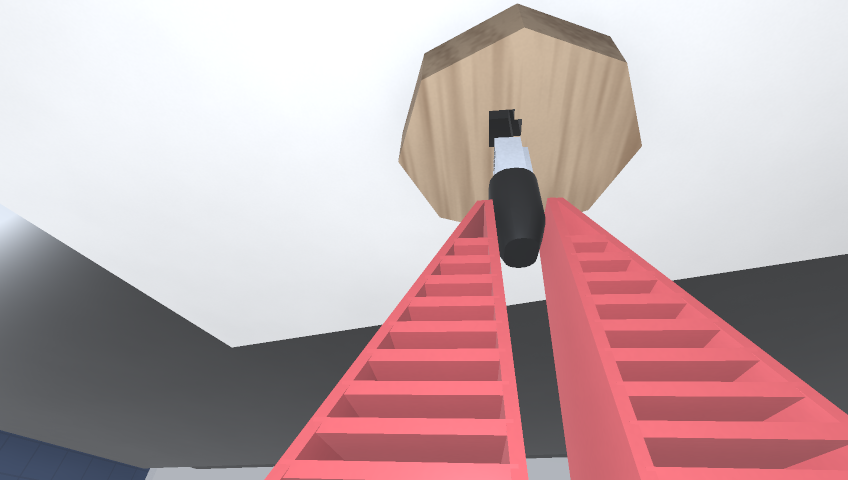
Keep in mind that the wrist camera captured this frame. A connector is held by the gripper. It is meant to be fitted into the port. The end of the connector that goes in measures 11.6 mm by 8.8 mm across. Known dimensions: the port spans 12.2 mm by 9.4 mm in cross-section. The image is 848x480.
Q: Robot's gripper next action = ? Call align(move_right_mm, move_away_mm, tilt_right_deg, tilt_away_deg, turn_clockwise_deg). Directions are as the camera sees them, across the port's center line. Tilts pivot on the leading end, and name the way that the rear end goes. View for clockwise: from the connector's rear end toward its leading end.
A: align(-0.3, -0.7, 0, 0, -2)

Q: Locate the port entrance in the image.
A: (501, 128)

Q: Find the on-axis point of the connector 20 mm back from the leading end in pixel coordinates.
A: (513, 206)

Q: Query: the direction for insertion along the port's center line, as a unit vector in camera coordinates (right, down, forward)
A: [0.03, -0.75, 0.66]

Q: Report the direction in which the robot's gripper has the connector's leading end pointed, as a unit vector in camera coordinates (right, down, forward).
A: [0.03, -0.75, 0.66]

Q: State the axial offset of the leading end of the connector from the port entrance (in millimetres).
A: 11.4

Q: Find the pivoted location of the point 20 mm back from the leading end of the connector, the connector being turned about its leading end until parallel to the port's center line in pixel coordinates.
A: (513, 206)

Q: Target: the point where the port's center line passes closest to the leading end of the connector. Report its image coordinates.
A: (504, 152)

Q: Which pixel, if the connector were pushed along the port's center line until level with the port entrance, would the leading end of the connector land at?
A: (502, 130)
